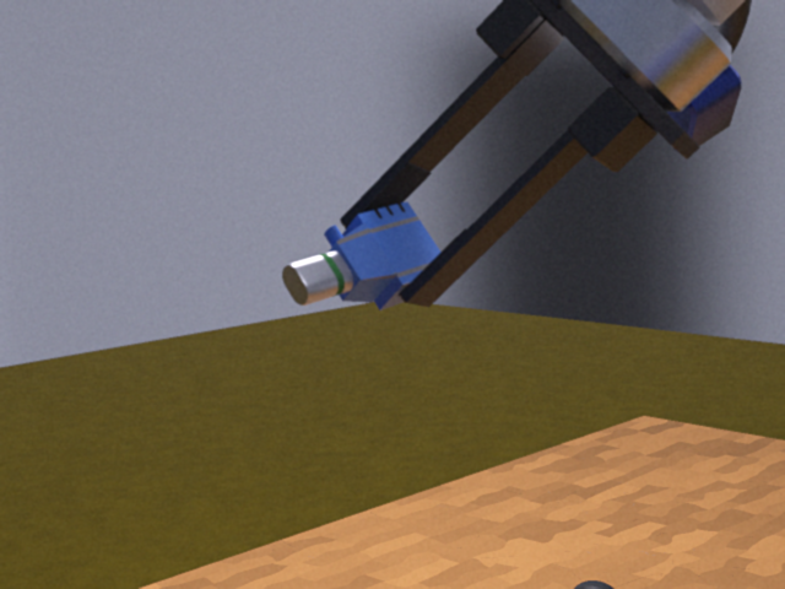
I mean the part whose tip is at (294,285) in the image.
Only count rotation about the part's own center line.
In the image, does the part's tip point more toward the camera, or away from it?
Toward
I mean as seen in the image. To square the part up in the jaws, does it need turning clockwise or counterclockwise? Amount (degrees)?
Counterclockwise, 8.2°
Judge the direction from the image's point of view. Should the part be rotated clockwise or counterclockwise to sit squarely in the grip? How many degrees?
Counterclockwise, 8.2°
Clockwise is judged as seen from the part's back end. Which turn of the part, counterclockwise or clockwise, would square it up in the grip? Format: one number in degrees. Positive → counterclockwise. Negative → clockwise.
-8.2
